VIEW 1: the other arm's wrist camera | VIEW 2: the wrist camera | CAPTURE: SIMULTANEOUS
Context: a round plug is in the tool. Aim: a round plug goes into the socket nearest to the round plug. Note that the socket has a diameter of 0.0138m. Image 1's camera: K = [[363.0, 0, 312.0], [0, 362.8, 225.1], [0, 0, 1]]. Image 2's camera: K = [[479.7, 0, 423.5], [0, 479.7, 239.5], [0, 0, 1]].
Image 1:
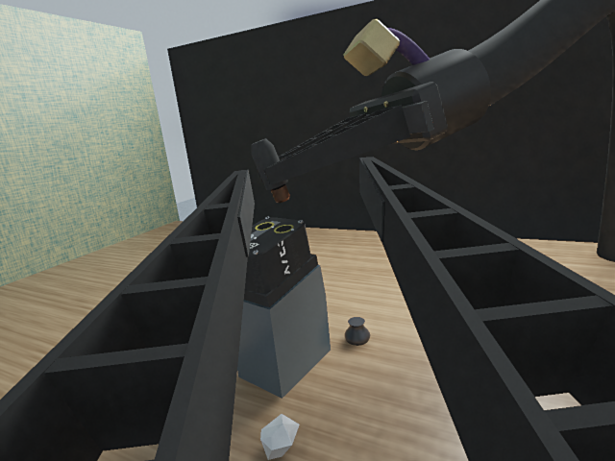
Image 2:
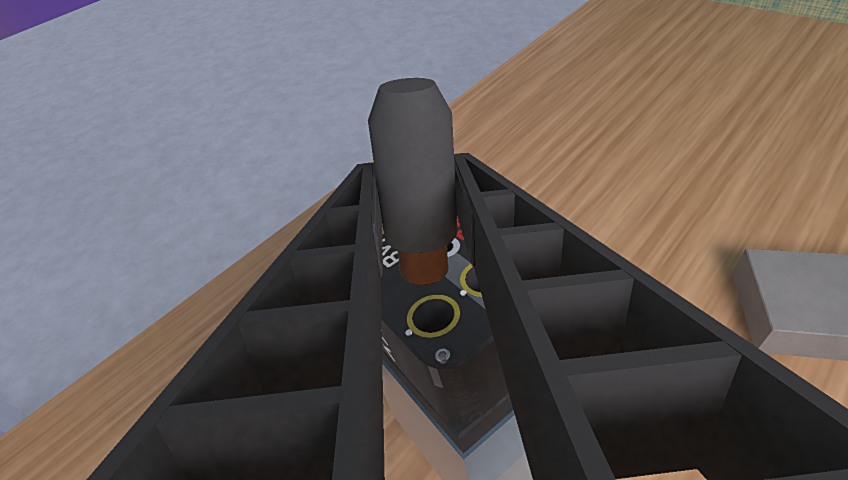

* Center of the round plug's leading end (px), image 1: [283, 200]
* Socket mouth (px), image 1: [283, 228]
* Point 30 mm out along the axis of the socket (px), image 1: [276, 195]
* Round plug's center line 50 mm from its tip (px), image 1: [259, 143]
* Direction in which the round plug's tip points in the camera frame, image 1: [0.36, 0.88, 0.30]
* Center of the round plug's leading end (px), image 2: [424, 275]
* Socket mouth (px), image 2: [433, 315]
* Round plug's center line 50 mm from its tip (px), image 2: [407, 94]
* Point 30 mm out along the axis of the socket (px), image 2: [412, 247]
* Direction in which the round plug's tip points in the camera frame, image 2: [0.08, 0.85, 0.53]
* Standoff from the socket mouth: 23.8 mm
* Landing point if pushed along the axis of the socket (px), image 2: [440, 328]
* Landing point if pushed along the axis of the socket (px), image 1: [289, 226]
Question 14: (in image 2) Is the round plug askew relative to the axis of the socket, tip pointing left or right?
Left
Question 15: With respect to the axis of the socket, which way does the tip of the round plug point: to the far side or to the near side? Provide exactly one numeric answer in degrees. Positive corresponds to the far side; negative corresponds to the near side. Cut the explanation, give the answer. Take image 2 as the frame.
-7.7
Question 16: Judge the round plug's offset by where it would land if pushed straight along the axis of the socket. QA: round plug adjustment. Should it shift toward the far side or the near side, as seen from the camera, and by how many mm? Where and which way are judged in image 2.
Far side, 5.7 mm
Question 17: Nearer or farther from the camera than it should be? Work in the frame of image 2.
nearer
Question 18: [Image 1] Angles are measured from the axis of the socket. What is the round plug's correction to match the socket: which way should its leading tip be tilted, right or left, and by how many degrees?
Left, 10.4 degrees
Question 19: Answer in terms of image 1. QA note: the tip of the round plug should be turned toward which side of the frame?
Left
